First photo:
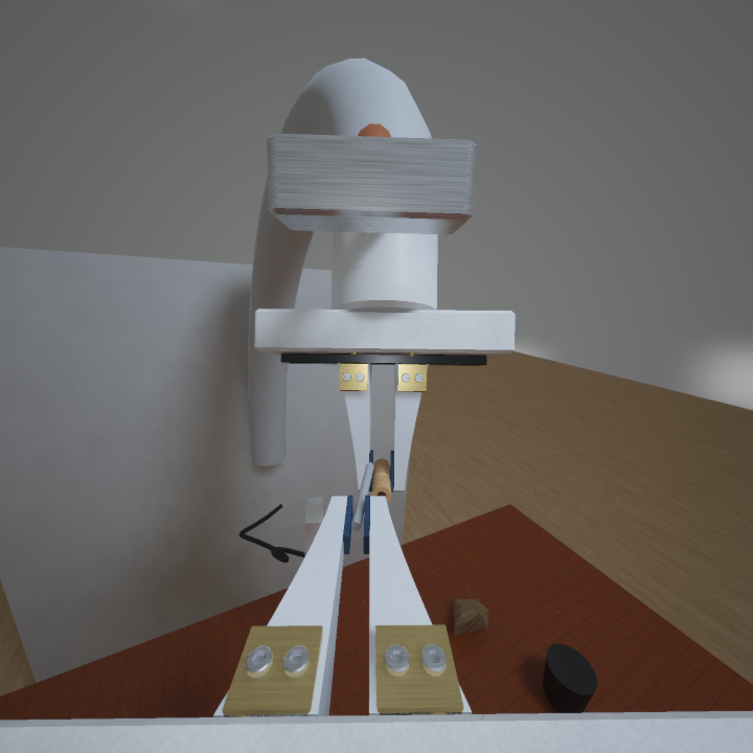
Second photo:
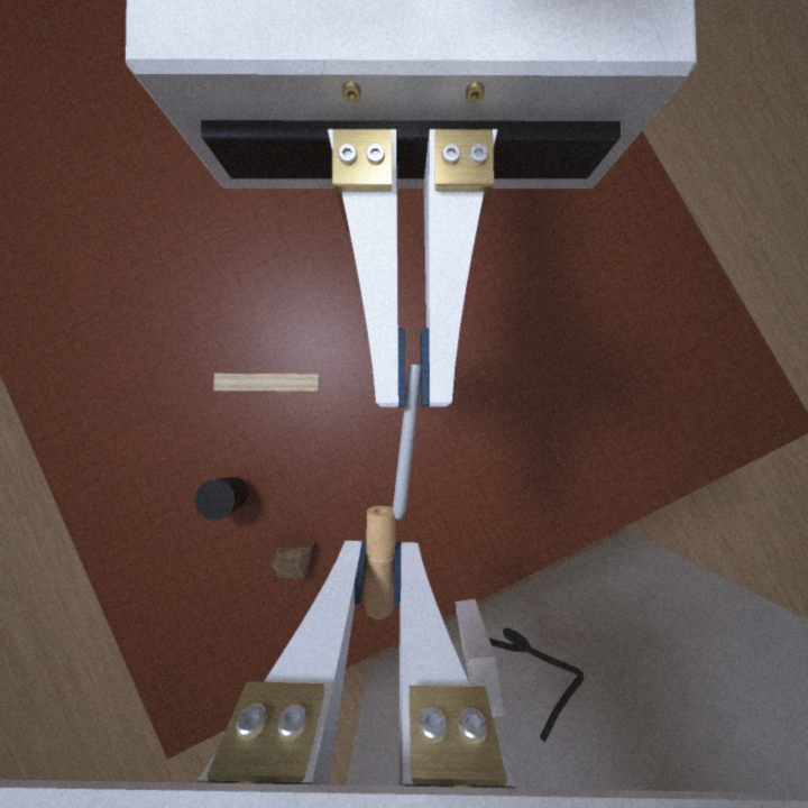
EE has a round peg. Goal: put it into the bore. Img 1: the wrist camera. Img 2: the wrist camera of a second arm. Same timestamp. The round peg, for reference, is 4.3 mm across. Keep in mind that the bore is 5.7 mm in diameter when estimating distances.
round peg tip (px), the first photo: [370, 464]
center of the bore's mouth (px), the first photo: [381, 495]
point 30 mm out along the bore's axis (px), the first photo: [381, 528]
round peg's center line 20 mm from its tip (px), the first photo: [365, 484]
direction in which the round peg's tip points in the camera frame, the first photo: [0.11, -0.25, 0.96]
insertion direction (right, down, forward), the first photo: [0.02, -0.17, 0.99]
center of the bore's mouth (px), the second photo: [381, 511]
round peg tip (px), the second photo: [398, 517]
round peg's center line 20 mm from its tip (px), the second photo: [405, 456]
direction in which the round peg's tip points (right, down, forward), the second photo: [-0.11, 0.99, -0.03]
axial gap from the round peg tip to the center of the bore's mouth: 6 mm
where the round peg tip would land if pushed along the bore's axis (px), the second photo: [397, 537]
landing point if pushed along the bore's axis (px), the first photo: [370, 459]

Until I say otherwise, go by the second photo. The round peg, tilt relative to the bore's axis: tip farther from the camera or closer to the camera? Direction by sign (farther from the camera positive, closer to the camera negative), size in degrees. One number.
-5

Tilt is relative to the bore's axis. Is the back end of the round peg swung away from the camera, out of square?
Yes

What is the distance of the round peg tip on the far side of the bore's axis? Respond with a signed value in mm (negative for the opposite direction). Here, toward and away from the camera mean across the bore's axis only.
-23

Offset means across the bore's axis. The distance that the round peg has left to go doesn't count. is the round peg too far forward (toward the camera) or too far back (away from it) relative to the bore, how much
too far forward, 23 mm

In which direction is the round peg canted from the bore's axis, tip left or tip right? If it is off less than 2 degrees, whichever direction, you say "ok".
left

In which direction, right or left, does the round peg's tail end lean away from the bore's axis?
right

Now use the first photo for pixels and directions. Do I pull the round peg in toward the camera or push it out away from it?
Push it out away from the camera, 23 mm.
